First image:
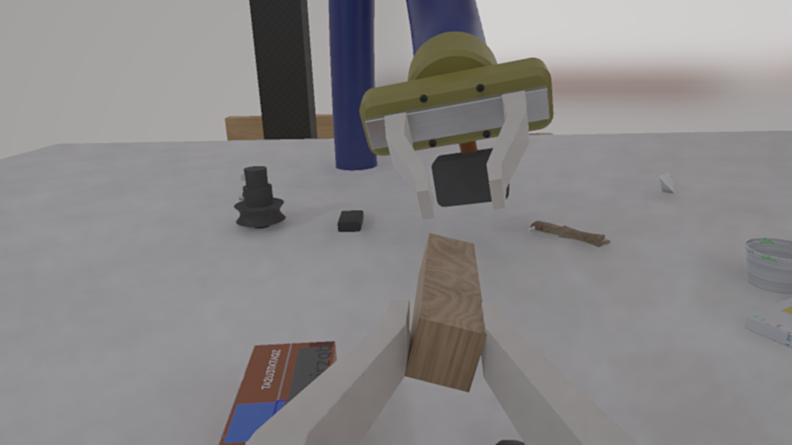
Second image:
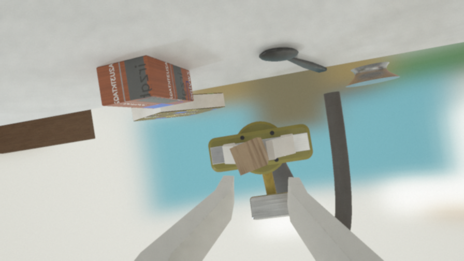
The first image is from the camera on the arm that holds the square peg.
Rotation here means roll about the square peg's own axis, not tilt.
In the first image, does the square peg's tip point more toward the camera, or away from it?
away
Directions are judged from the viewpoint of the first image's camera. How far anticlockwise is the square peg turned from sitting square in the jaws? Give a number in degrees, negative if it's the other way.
-13.6
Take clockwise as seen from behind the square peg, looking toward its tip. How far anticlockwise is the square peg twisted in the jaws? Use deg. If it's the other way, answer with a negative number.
-13.6
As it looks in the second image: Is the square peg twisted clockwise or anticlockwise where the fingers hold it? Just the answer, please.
anticlockwise
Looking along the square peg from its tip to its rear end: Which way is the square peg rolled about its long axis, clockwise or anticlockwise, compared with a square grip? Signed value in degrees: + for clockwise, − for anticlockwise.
-13.6
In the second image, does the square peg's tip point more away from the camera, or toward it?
toward
